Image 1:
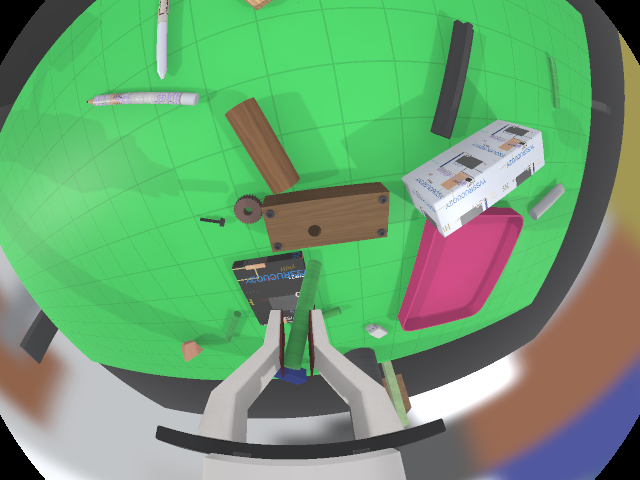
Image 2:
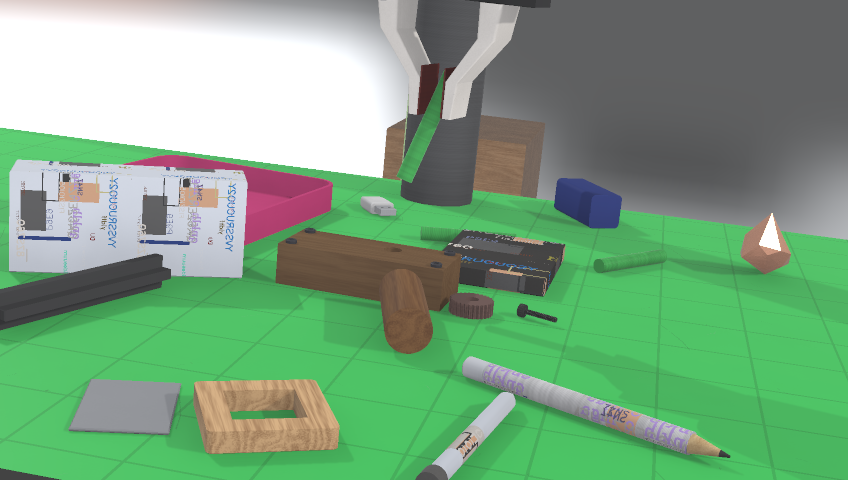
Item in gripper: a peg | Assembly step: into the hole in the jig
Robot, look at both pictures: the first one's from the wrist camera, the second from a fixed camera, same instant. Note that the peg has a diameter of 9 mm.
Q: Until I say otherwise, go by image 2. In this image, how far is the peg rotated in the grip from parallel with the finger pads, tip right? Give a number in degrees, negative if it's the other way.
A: -13

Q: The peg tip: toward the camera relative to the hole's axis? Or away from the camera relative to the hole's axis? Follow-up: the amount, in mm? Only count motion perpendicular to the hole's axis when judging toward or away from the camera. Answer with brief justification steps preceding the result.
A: Image 2: tip at (403, 179), hole at (393, 249)
Image 1: tip at (314, 264), hole at (314, 230)
Let g be the gap along the axis, d the offset away from image 2's camera, and s the offset to the right in image 2
s ≈ 2.4 mm
In image 2 it looks 38.3 mm out along the axis: 0.97 g + 0.25 d = 38.3
In image 1 it looks 19.8 mm out along the axis: 0.51 g + 0.83 d + 0.24 s = 19.8
Solving: g = 39.8 mm, d = -1.3 mm
Final answer: toward, 1.3 mm

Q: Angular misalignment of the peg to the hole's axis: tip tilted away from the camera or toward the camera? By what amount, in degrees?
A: toward, 9°

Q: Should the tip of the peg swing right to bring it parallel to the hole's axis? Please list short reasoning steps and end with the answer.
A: Tip at (403, 179)
30 mm back along its center line: (426, 128)
If it were straight, that would be at (408, 124)
The difference has a component of 18.3 px right
At about 1.86 px/mm, that's 18.3 / 1.86 = 9.8 mm
Its rear end leans asin(9.8 / 30) = 19° that way, so its tip points left
Final answer: yes
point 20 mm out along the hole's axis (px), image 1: (316, 245)
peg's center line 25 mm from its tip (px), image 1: (306, 300)
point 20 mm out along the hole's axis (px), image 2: (396, 214)
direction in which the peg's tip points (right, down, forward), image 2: [-0.41, 0.91, 0.07]
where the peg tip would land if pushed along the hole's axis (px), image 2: (397, 250)
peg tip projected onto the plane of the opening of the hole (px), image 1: (311, 230)

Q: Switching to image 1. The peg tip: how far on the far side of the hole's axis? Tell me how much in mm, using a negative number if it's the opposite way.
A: -0.6

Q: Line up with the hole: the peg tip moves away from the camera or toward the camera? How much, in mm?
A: away, 0.6 mm

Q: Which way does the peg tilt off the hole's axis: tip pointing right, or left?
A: right

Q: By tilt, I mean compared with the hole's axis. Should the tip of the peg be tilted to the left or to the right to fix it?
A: The tip should be tilted to the left.
